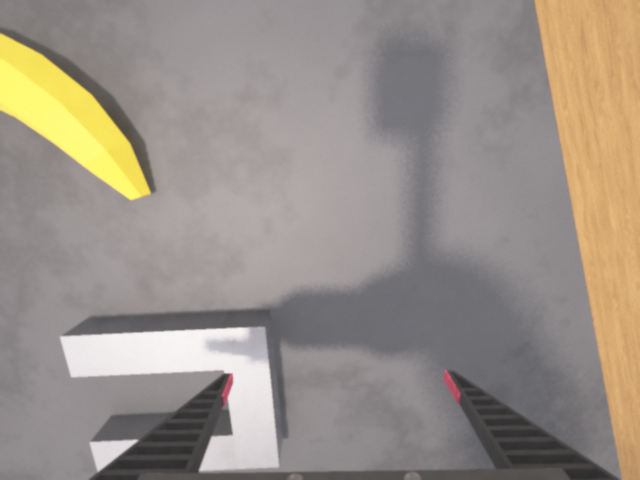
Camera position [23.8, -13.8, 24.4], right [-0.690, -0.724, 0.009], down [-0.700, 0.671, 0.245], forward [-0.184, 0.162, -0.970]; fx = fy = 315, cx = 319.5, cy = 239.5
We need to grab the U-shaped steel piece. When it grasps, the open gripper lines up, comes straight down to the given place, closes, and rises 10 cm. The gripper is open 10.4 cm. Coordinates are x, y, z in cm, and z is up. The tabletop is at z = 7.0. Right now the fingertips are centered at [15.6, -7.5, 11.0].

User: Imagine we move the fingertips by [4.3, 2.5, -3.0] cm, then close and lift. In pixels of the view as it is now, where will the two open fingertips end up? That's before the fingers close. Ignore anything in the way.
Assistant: [163, 321] and [344, 319]

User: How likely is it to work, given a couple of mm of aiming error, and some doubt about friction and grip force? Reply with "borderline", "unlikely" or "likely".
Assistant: unlikely
